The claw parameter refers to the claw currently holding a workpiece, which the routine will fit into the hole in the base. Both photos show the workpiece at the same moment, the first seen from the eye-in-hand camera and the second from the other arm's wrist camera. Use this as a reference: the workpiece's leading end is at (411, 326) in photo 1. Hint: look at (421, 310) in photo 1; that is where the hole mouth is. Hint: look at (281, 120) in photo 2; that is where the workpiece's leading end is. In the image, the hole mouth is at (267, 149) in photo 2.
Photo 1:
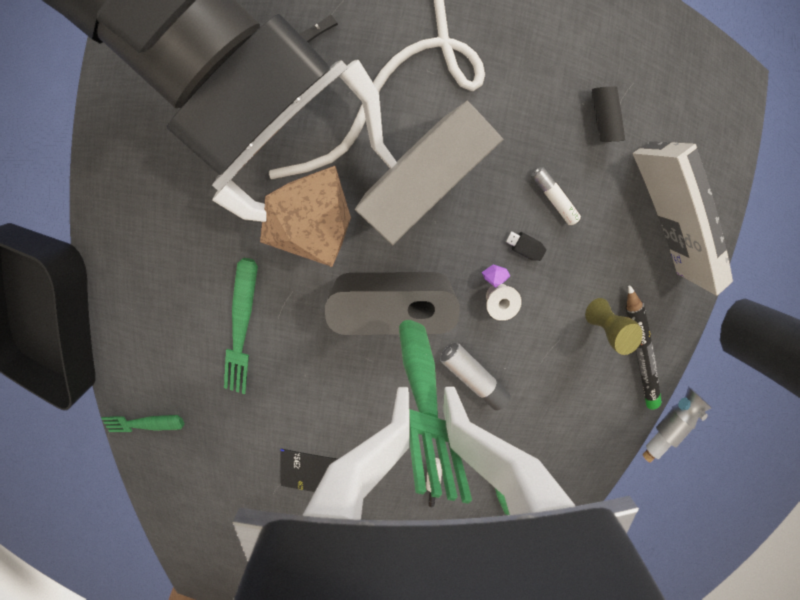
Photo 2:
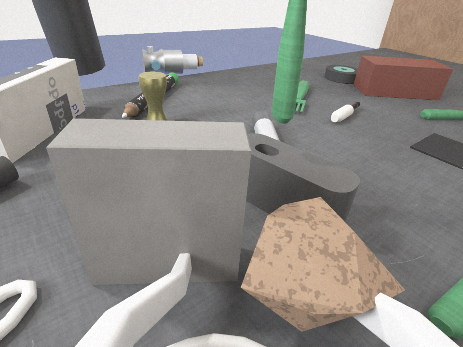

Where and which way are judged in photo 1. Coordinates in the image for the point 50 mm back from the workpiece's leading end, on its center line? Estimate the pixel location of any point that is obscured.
(422, 379)
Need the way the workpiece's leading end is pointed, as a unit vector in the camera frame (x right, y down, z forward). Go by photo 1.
[-0.06, -0.39, 0.92]
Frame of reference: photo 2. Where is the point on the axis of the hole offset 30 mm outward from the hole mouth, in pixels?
(273, 104)
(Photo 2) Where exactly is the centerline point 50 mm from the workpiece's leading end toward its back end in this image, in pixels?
(294, 25)
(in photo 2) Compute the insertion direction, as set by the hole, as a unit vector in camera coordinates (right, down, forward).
[-0.06, 0.83, 0.55]
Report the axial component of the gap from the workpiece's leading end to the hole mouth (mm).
22 mm
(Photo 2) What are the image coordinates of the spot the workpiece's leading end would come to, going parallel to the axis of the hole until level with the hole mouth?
(276, 153)
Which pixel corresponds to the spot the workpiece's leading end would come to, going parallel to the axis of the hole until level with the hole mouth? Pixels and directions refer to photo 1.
(409, 310)
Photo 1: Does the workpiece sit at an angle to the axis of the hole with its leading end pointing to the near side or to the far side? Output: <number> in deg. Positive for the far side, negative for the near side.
-1
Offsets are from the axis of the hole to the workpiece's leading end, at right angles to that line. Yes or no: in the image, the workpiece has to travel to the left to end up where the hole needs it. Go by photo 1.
No
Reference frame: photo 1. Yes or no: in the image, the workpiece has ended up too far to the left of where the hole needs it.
Yes
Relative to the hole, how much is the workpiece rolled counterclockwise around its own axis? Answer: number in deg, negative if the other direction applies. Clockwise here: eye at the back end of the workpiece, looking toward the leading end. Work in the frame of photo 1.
-25
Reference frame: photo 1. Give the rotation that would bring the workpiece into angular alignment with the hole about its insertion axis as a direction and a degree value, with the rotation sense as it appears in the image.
anticlockwise 25 deg
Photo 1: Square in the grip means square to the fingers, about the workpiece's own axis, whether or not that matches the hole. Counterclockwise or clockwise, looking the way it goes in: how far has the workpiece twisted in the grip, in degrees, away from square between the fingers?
clockwise, 26 degrees
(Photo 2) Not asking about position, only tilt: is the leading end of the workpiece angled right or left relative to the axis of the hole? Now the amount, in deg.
right, 1°
